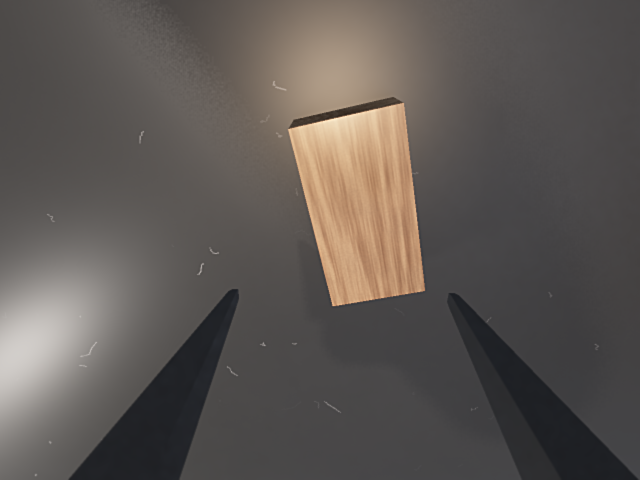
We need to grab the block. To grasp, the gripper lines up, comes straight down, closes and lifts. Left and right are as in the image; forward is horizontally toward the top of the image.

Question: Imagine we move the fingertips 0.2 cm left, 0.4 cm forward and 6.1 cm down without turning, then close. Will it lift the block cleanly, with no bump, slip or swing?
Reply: No
